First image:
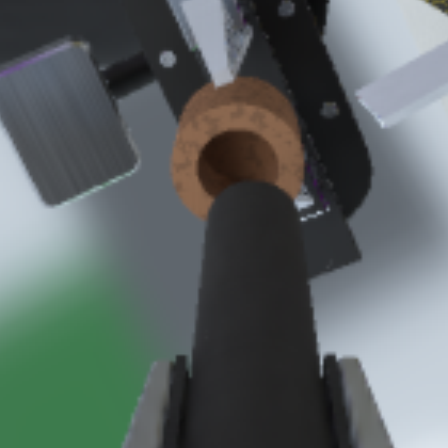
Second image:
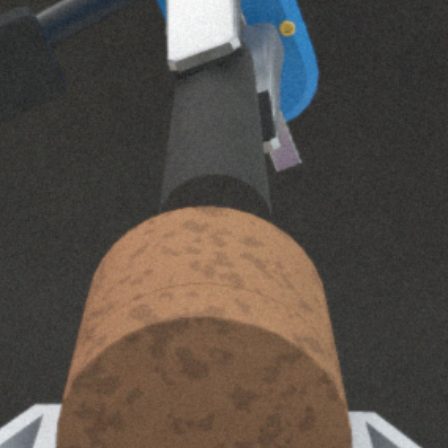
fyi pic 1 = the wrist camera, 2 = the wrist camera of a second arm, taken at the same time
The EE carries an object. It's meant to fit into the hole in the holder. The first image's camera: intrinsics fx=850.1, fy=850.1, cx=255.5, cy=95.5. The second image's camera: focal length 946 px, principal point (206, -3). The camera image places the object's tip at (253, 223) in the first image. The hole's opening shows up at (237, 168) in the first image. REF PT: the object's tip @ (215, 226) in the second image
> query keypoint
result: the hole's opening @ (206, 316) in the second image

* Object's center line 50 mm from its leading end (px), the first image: (256, 380)
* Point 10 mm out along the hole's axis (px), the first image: (237, 185)
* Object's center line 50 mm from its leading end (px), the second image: (215, 113)
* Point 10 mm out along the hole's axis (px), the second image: (207, 274)
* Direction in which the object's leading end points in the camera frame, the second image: [-0.01, 0.24, -0.97]
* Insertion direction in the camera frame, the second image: [-0.01, 0.24, -0.97]
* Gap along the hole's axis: 30 mm
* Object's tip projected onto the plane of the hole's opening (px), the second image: (214, 338)
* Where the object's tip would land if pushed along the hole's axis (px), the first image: (252, 167)
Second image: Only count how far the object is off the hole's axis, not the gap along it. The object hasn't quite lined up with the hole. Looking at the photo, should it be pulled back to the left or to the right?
It should be pulled back to the left.
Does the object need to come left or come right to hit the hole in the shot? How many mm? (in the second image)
Left, 1 mm
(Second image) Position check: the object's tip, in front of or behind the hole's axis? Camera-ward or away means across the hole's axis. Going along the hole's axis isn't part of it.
Behind
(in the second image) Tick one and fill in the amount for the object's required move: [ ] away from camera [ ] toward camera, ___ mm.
Toward camera, 3 mm
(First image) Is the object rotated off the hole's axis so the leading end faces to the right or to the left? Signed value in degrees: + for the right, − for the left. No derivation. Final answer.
0
